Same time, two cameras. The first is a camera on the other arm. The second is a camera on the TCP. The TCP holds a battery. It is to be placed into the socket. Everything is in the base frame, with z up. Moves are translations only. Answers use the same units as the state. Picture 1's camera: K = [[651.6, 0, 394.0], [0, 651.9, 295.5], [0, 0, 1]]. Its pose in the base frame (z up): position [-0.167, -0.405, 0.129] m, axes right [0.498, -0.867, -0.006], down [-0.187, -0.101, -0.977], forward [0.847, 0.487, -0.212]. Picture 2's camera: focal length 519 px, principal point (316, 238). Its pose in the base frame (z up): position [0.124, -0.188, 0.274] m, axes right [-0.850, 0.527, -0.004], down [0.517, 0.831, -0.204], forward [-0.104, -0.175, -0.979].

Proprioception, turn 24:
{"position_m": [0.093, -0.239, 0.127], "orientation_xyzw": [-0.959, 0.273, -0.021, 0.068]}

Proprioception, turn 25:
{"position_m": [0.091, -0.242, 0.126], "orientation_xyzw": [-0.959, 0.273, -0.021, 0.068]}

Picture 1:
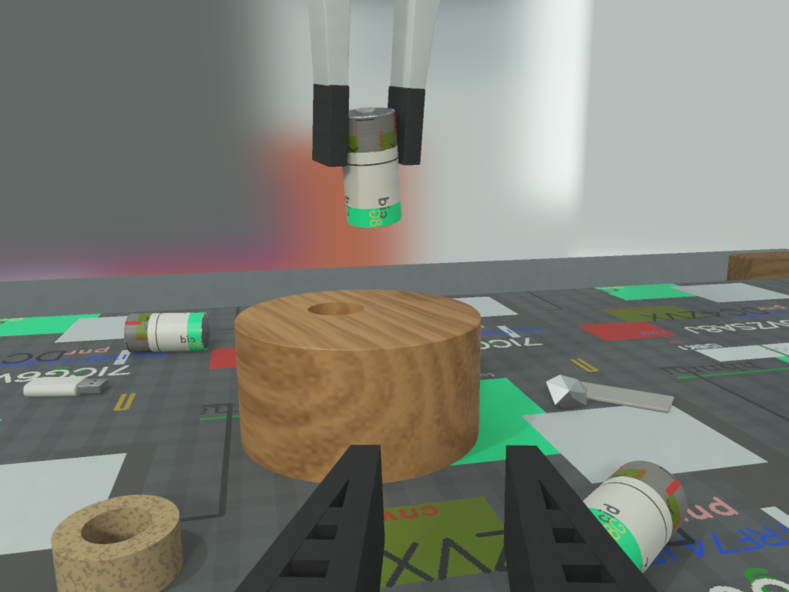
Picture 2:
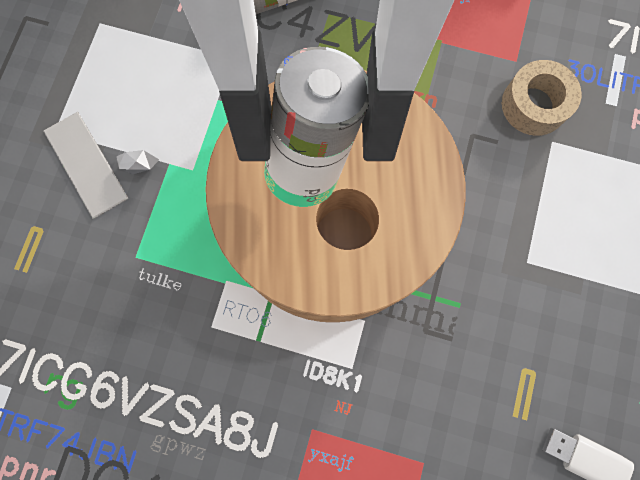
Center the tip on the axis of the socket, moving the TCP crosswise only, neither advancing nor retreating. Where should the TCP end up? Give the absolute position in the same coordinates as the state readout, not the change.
[0.078, -0.227, 0.126]
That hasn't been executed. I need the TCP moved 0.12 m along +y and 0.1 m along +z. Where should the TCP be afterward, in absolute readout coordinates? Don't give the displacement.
[0.091, -0.122, 0.226]
